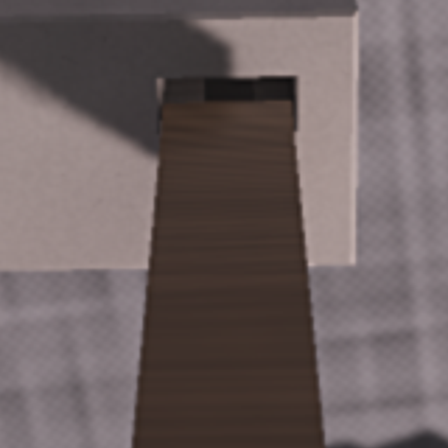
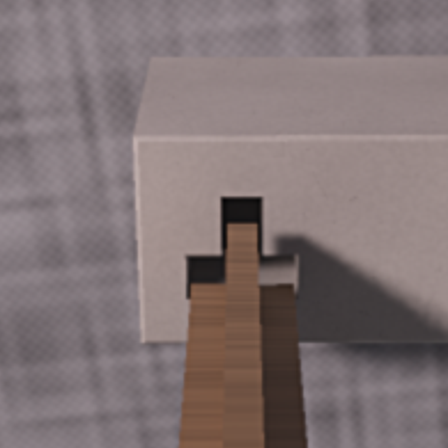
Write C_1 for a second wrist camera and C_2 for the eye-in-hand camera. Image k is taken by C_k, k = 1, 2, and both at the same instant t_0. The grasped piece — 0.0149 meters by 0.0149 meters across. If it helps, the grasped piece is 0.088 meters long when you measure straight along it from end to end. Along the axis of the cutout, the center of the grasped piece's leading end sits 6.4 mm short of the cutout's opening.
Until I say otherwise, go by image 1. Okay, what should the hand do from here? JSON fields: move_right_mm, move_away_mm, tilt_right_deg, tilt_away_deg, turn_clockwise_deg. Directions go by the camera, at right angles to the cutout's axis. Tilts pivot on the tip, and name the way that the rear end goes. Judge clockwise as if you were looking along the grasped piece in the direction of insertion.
{"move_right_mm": 0.0, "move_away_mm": 0.5, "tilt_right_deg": 0, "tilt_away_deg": 0, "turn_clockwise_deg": 0}
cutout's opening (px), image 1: (228, 141)
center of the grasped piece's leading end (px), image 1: (228, 160)
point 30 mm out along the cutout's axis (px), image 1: (229, 263)
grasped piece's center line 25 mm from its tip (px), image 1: (229, 265)
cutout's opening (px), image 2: (242, 248)
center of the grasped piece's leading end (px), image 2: (242, 271)
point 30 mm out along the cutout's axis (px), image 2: (242, 349)
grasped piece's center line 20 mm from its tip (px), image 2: (242, 339)
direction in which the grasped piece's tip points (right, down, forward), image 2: [0.00, -0.37, 0.93]
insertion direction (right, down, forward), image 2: [0.00, -0.37, 0.93]
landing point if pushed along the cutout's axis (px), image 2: (242, 251)
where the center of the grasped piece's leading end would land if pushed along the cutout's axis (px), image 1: (228, 137)
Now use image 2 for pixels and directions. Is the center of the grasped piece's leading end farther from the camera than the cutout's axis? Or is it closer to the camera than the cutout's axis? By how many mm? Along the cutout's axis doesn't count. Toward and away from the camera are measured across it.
1 mm farther
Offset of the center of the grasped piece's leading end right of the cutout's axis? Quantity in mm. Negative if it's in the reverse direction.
0
